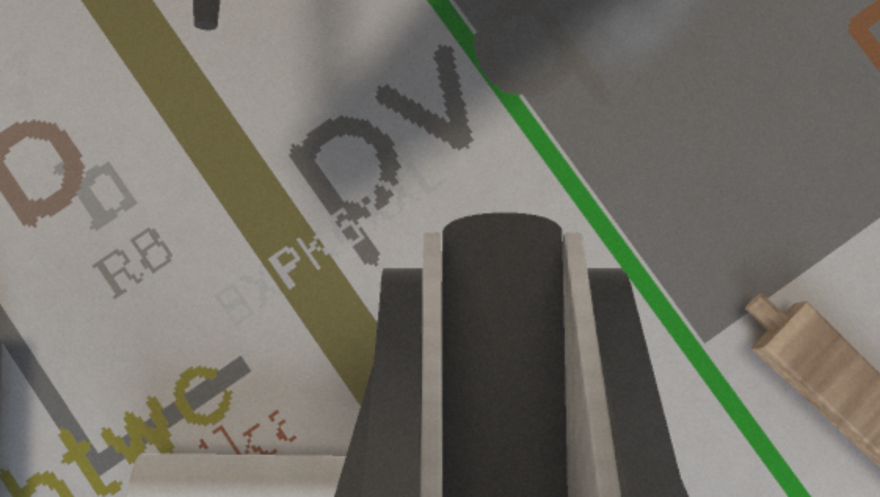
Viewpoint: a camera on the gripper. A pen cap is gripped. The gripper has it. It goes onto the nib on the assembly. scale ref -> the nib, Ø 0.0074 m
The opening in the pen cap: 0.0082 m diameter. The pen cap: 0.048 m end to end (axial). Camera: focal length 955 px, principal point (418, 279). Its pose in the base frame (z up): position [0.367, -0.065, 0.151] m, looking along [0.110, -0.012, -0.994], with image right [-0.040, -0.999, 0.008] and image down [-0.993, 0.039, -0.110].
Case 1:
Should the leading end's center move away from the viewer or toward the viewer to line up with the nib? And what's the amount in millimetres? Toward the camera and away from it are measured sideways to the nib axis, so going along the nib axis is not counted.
3.4 mm toward
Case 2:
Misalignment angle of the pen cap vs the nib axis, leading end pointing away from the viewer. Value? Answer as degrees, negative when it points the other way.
5.4
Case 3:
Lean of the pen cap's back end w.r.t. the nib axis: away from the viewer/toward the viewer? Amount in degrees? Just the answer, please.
5.4 deg toward
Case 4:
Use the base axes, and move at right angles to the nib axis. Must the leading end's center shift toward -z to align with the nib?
no
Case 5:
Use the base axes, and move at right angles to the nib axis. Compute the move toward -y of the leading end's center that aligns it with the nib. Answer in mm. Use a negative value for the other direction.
-28.5
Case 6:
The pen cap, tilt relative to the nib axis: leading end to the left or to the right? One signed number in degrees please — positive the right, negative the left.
1.0
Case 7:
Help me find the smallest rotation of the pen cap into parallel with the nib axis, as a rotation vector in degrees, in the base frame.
[0, -5, 1]
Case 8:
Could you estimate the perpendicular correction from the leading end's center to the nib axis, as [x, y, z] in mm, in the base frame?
[1.4, 28.5, 5.1]
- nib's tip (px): (205, 25)
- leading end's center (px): (502, 228)
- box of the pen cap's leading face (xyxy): [443, 211, 562, 244]
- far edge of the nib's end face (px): (207, 30)
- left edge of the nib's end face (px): (193, 25)
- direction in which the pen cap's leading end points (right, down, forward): [0.01, -0.97, 0.22]
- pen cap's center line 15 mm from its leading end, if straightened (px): (503, 382)
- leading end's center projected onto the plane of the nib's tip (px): (500, 47)
